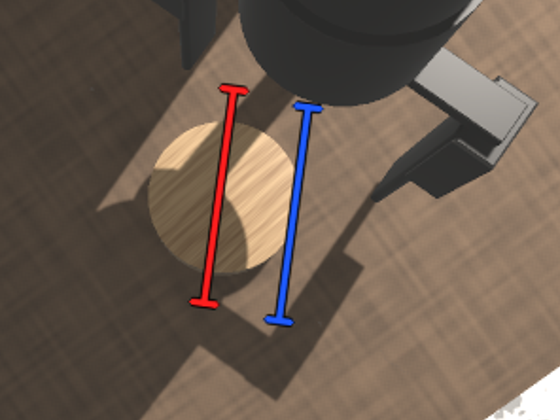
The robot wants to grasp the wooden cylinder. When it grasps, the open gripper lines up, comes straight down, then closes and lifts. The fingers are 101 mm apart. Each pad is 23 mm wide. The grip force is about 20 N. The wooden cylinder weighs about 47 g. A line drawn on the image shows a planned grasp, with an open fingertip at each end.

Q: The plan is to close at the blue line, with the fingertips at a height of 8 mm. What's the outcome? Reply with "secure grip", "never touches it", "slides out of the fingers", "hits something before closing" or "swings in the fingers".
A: slides out of the fingers
